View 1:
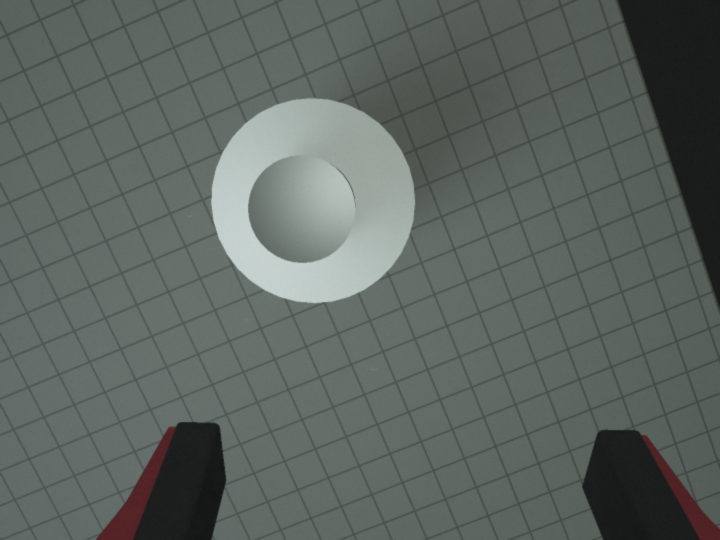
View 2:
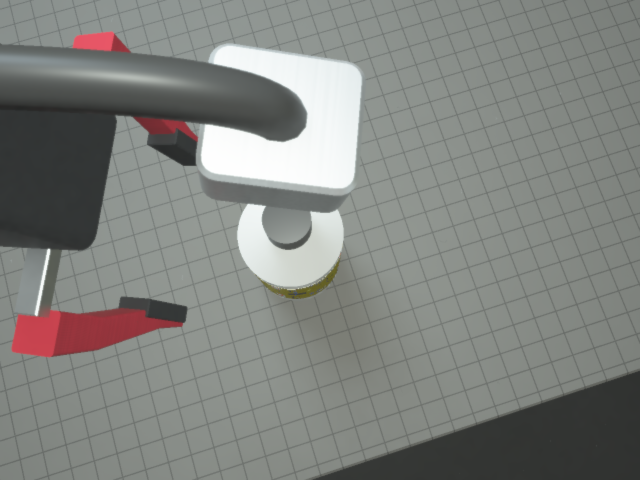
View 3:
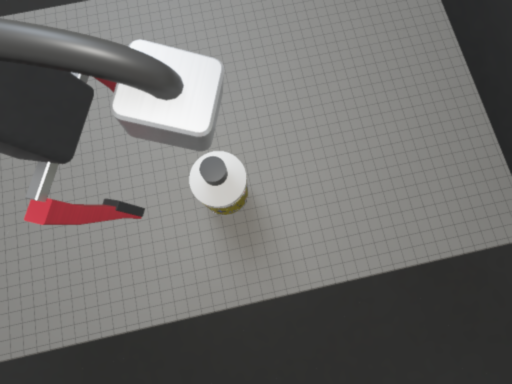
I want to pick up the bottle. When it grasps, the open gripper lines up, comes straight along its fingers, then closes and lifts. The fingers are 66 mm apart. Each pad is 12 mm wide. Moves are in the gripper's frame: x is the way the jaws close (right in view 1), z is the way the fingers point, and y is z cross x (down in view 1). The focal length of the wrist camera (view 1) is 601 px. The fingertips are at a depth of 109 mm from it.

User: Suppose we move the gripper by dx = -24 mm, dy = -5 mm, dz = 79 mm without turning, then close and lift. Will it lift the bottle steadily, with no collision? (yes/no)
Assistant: yes

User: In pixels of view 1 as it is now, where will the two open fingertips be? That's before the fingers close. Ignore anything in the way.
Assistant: [193, 237] and [419, 241]

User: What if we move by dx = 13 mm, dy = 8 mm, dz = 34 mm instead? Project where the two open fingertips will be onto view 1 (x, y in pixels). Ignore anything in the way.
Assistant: [311, 370] and [588, 376]

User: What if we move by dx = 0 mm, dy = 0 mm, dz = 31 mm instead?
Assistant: [251, 350] and [543, 355]

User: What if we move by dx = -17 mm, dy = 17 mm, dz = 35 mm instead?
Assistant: [189, 396] and [457, 401]

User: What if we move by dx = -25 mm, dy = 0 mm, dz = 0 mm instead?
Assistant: [87, 450] and [453, 456]
